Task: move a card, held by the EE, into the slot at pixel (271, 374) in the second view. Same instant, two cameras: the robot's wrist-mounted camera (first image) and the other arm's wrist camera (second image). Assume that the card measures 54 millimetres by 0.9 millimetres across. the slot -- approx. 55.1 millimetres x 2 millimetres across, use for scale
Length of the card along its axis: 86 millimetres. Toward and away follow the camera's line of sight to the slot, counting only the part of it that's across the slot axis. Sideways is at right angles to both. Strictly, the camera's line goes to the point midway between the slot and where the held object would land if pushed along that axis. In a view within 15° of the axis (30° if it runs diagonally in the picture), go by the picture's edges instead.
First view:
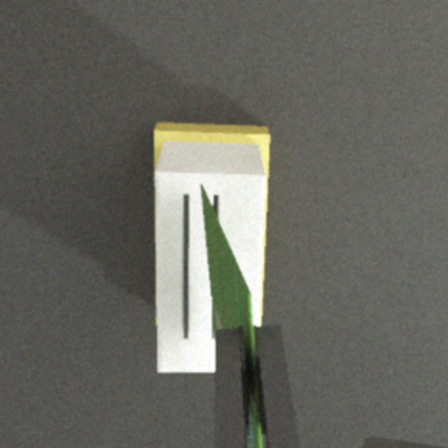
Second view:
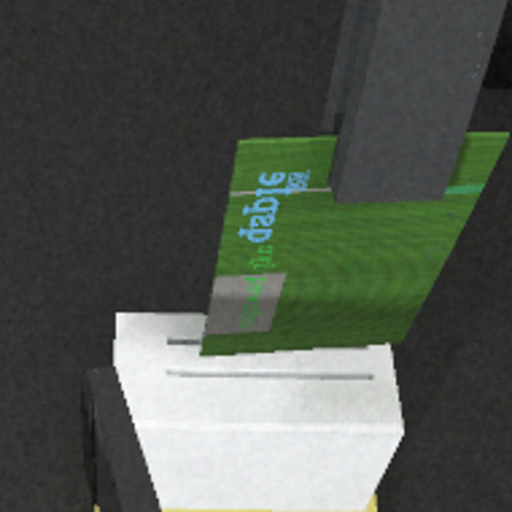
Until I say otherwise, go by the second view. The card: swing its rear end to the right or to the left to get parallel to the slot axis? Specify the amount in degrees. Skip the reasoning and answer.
left, 2°
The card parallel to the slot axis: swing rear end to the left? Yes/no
yes
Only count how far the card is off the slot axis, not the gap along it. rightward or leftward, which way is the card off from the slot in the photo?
rightward
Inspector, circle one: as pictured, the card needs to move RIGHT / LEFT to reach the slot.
Left
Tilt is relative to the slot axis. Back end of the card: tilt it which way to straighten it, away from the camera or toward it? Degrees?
Away from the camera, 8°
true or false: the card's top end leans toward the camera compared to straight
true
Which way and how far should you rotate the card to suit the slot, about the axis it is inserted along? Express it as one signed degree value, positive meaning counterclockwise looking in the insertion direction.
-6°
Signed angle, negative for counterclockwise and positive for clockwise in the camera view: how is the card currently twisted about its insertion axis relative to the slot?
-6°
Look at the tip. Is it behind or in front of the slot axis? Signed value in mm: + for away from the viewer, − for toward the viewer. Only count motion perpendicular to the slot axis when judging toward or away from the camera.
+4.1
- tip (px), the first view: (208, 260)
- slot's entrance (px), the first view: (214, 270)
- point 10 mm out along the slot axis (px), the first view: (214, 281)
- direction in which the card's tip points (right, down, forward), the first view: [-0.23, -0.38, 0.90]
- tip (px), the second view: (302, 349)
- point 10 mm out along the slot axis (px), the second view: (277, 352)
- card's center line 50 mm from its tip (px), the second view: (342, 242)
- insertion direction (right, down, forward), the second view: [0.03, 0.63, 0.78]
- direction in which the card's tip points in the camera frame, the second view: [0.04, 0.51, 0.86]
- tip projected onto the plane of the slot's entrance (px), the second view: (297, 368)
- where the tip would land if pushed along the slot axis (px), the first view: (208, 251)
